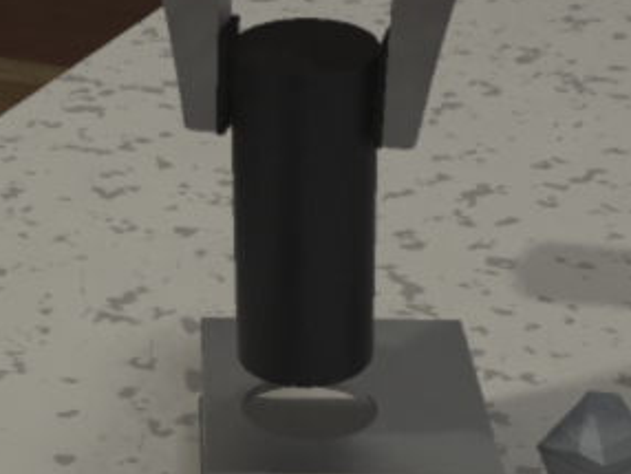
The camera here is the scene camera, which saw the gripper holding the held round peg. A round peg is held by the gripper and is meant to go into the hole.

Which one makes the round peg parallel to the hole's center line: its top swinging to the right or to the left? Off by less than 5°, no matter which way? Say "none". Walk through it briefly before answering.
Bottom at (305, 351)
50 mm back along its center line: (304, 150)
If it were straight, that would be at (315, 142)
The difference has a component of 9.9 px to the left
At about 4.67 px/mm, that's 9.9 / 4.67 = 2.1 mm
Its top leans asin(2.1 / 50) = 2° that way, so its bottom points to the right
Final answer: none

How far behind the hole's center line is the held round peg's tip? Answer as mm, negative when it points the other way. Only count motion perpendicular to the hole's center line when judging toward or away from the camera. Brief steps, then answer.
Bottom at (305, 351), hole at (309, 406)
Gap along the axis ≈ 13.9 mm
Pushed straight in, it lands at (302, 405)
Its miss has a component of 1.0 px away from the viewer
Scale that way ≈ 2.01 px/mm
Offset = 1.0 / 2.01 = 0.5 mm
Final answer: 0.5

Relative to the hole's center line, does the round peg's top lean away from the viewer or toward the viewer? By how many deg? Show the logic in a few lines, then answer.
If it were straight, the round peg would be seen about 64° from end-on
It's seen about 59° from end-on
Its top leans 64 - 59 = 5° toward the viewer, so its bottom points away from the viewer
Final answer: Toward, 5°
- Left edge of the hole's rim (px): (240, 403)
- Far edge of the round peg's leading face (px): (306, 317)
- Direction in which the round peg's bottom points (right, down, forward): [0.03, 0.82, 0.58]
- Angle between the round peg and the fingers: 7°
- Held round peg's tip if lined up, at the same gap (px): (311, 352)
